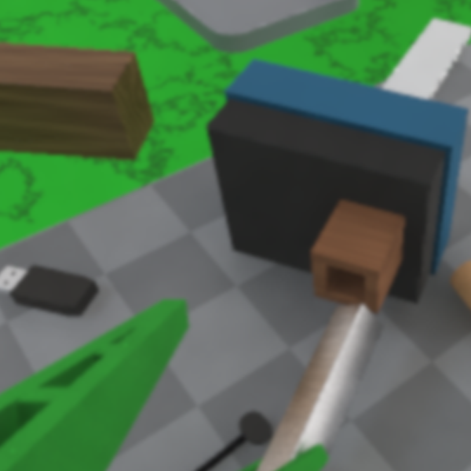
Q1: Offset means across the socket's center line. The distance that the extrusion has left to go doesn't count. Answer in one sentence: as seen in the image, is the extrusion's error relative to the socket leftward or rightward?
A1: Its error is rightward.

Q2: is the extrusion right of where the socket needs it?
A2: yes

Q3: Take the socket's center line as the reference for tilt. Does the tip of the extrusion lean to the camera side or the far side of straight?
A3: It leans to the camera side, by 7.9°.

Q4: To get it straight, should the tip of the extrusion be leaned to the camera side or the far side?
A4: Lean it 7.9° to the far side.

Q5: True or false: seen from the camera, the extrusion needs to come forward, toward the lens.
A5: True
